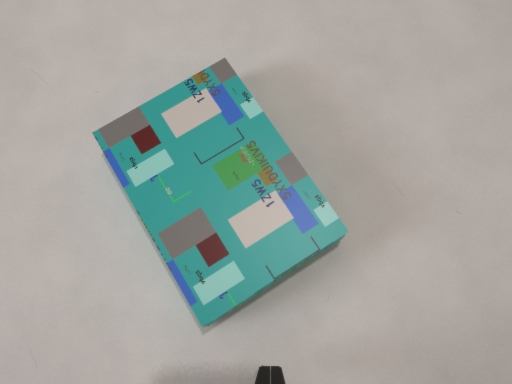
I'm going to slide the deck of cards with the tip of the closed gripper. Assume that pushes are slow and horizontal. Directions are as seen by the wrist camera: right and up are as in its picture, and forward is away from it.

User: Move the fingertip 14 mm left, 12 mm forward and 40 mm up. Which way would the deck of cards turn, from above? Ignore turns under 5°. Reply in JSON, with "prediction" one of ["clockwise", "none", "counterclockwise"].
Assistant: {"prediction": "none"}

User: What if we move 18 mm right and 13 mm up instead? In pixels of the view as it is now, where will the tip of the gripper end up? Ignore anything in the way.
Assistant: (317, 337)
